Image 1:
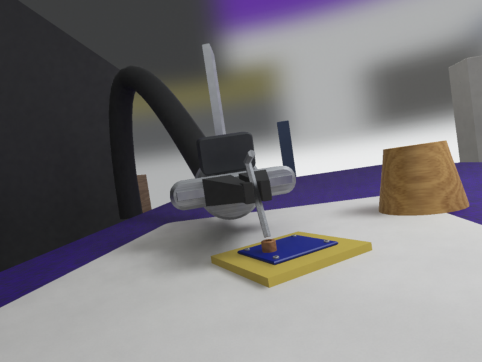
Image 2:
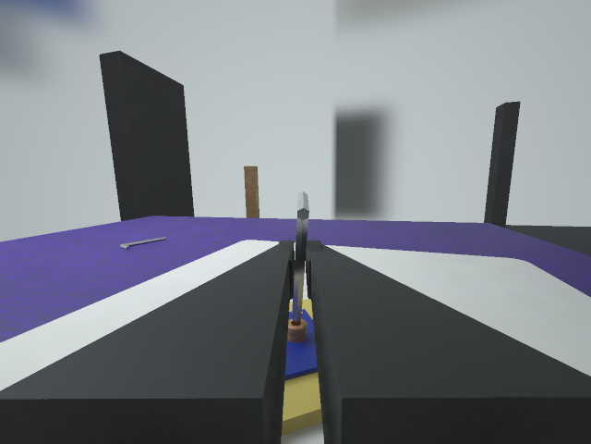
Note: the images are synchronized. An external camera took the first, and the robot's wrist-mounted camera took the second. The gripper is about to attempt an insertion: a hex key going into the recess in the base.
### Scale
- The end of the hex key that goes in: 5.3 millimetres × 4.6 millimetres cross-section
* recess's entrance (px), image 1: x=268, y=240
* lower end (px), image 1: x=267, y=237
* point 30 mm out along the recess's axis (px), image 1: x=261, y=197
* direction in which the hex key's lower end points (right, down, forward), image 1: [0.25, 0.95, -0.19]
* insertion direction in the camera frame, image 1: [0.15, 0.99, 0.04]
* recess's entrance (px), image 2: x=296, y=322
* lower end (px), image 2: x=296, y=318
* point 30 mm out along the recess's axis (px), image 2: x=295, y=264
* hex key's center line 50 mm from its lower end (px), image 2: x=302, y=225
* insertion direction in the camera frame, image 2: [0.02, 0.99, 0.16]
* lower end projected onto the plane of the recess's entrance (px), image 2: x=296, y=322
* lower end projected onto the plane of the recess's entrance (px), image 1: x=268, y=240
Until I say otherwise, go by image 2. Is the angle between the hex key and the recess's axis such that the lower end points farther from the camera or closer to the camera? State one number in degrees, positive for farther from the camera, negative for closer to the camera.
14
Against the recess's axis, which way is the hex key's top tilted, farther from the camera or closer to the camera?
closer
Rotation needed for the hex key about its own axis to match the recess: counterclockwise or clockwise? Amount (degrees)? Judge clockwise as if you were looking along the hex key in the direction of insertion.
Can't tell exactly from this view: somewhere between 10° clockwise and 29° counterclockwise. I'd look again from closer, or from another side.
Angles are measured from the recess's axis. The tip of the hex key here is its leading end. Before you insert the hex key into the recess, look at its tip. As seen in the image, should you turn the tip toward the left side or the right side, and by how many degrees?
The right side, 4 degrees
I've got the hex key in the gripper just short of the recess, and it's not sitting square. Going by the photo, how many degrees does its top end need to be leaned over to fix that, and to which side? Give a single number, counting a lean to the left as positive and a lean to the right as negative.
4°
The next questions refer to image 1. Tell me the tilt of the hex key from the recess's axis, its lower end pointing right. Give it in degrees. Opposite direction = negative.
7
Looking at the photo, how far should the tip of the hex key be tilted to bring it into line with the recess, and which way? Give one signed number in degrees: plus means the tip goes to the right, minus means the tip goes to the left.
-7°
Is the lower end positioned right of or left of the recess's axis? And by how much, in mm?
0.0 mm
